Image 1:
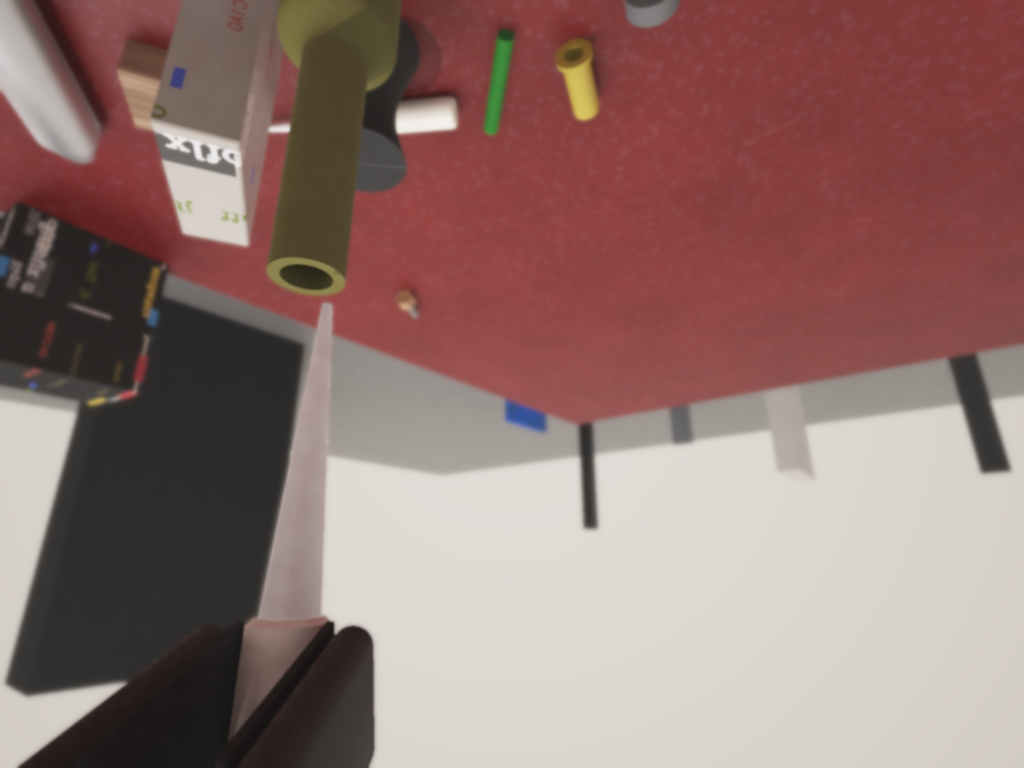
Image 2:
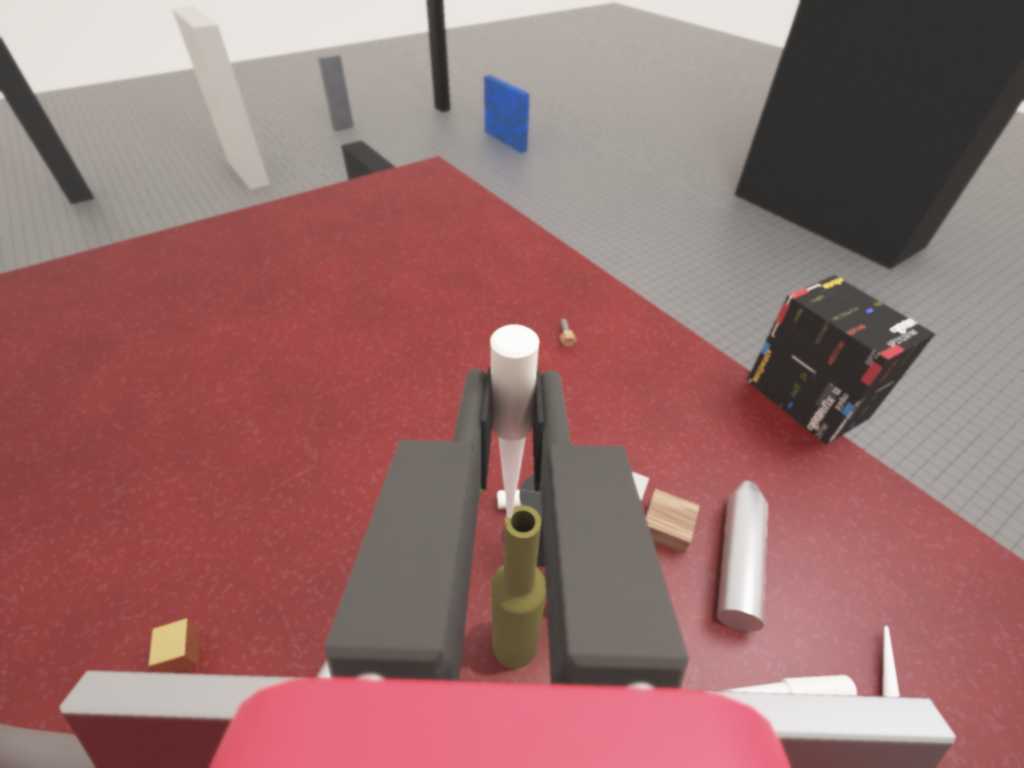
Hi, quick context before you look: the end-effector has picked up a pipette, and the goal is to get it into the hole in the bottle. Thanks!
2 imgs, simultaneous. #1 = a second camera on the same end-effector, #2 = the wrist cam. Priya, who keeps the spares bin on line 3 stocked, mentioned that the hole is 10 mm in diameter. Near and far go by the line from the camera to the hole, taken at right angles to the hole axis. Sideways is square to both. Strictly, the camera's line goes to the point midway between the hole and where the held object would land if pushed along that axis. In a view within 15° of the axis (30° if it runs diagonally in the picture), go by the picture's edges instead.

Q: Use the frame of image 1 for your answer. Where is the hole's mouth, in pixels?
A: [306, 277]
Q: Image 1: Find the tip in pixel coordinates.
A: [327, 305]
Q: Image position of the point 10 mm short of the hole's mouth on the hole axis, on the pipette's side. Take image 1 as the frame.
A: [300, 324]
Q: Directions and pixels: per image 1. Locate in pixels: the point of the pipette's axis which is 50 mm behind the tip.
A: [293, 586]
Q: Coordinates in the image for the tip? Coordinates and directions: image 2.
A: [509, 515]
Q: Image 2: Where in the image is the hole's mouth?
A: [523, 521]
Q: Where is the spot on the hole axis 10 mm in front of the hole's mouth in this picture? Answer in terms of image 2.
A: [523, 508]
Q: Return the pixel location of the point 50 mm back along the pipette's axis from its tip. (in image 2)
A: [511, 435]
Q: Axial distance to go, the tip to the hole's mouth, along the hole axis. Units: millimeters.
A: 6.9 mm
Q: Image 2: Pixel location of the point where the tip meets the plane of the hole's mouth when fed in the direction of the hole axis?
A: [509, 524]
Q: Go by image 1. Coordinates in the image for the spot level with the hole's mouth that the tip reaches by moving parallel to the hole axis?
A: [331, 273]
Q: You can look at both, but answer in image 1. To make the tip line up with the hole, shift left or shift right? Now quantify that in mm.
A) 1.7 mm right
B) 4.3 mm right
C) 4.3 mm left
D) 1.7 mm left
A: C
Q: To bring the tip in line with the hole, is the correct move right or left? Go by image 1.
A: left
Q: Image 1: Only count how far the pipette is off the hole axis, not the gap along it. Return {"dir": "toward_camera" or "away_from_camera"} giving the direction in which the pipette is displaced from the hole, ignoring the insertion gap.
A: {"dir": "toward_camera"}
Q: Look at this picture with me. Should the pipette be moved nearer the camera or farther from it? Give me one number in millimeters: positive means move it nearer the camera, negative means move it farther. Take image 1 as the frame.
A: -3.6 mm
